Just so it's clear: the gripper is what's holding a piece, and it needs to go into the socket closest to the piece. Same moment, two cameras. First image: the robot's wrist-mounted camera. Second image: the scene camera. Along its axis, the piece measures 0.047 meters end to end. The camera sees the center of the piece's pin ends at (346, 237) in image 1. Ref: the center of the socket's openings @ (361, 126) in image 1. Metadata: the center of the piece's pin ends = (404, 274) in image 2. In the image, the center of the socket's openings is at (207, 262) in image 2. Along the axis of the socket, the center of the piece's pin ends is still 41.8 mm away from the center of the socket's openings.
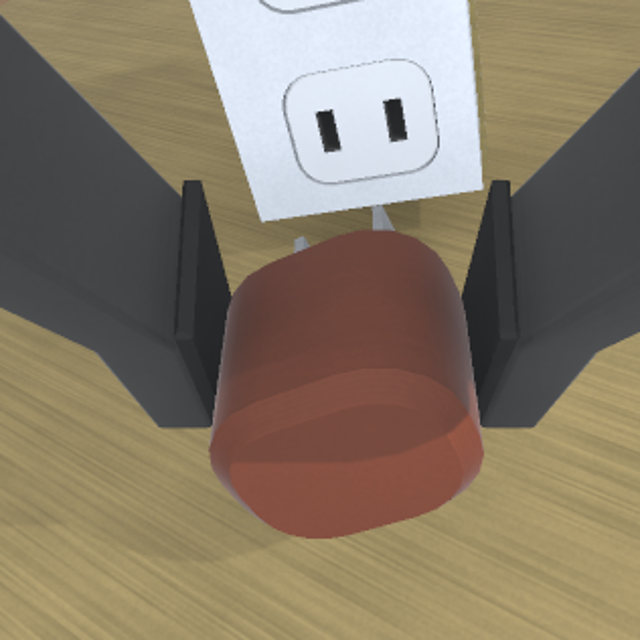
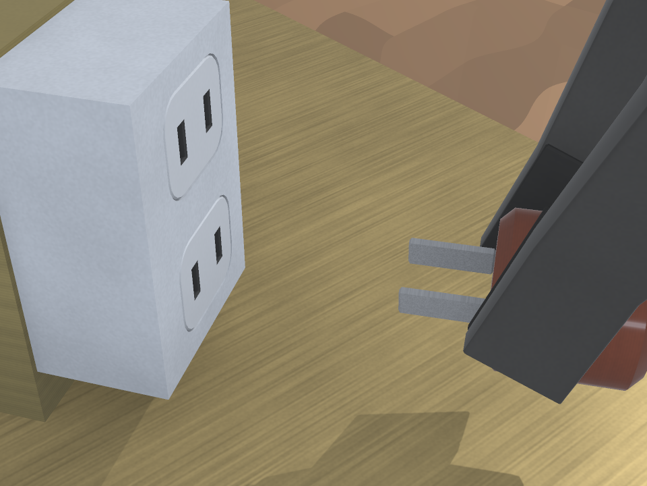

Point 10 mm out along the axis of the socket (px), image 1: (358, 155)
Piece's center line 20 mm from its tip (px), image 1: (346, 324)
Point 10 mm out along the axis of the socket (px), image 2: (252, 270)
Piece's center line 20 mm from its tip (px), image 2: (505, 288)
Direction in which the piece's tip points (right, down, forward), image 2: [-0.98, -0.13, 0.17]
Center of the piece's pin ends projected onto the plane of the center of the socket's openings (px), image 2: (207, 240)
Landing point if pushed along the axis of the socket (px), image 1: (361, 98)
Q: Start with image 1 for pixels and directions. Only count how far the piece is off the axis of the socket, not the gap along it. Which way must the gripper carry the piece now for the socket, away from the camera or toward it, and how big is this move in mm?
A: Away from the camera, 5.2 mm.
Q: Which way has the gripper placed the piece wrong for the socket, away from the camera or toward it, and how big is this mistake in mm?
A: Toward the camera, 5.2 mm.
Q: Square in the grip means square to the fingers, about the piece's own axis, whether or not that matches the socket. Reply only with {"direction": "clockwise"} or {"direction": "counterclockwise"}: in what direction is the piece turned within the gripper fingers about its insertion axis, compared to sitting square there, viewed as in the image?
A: {"direction": "counterclockwise"}
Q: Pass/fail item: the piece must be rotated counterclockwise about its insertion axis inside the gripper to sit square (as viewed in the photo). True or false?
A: False
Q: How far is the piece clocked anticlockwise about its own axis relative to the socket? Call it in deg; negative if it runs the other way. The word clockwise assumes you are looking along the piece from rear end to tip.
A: +13.4
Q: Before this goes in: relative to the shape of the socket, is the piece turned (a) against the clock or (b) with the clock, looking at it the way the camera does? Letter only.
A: a
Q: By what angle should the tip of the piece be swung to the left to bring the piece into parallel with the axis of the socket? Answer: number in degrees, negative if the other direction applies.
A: -3.6
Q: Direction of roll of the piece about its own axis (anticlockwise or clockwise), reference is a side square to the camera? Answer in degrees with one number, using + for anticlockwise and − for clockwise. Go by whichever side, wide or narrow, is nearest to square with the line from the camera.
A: +25.2
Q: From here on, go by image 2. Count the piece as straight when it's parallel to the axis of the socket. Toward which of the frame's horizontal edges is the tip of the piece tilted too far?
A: Toward the bottom edge
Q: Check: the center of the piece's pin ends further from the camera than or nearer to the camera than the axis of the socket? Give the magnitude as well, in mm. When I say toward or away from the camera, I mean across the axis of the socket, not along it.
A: 2.5 mm nearer
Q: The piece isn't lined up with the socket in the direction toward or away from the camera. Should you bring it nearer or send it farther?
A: Farther
